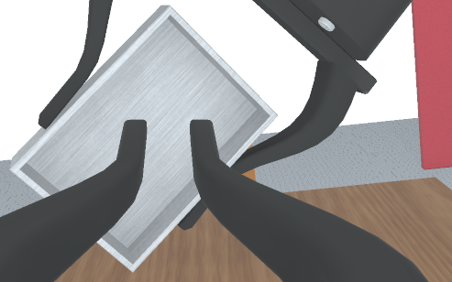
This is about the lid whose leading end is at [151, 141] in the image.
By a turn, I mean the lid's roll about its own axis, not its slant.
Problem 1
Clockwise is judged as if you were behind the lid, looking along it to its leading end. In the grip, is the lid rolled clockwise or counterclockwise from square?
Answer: Counterclockwise

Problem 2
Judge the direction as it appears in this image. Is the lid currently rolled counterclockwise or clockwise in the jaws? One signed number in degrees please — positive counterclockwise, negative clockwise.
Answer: -5

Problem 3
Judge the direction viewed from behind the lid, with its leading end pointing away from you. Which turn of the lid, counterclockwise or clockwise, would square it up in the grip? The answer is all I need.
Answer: Clockwise

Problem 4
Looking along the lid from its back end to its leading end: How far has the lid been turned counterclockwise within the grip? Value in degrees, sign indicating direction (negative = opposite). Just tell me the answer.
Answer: 5
